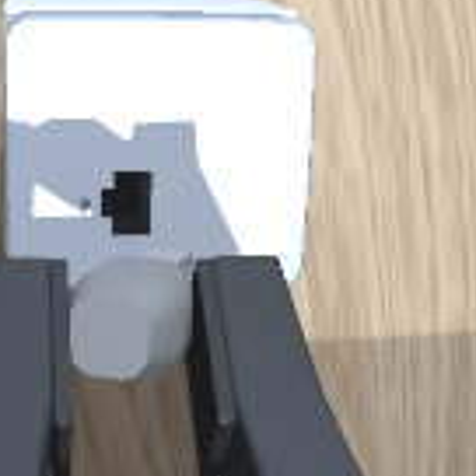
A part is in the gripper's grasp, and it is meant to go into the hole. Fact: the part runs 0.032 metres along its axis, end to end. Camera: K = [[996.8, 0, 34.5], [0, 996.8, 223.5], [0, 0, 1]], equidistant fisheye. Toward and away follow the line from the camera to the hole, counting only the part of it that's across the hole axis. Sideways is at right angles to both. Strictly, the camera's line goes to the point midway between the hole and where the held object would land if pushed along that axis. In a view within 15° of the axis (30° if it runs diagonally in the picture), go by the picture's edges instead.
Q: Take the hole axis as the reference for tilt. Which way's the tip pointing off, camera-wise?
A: Away from the camera.
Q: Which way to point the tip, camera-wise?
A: Toward the camera.
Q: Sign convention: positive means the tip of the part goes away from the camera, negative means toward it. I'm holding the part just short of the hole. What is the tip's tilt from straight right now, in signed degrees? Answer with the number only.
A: 16
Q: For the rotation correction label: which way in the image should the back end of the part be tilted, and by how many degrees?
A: Right, 17°
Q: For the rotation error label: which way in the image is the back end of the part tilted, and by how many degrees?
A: Left, 17°
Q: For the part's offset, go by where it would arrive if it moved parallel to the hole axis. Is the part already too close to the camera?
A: No
